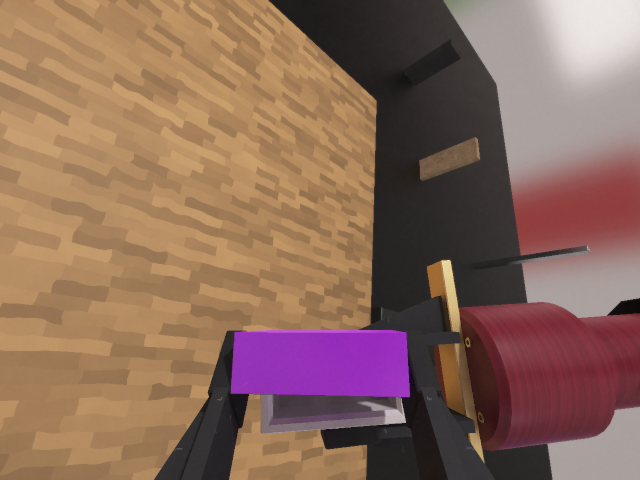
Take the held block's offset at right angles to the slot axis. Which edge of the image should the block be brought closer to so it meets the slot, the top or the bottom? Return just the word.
bottom
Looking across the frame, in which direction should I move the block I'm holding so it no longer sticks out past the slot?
To the right.
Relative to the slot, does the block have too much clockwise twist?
Yes.
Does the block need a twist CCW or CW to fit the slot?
It needs a 4° twist CCW.
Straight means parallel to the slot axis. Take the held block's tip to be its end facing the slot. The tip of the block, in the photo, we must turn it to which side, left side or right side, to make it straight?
left
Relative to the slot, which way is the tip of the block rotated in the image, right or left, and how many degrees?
Right, 6 degrees
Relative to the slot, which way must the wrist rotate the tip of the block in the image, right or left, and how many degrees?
Left, 6 degrees
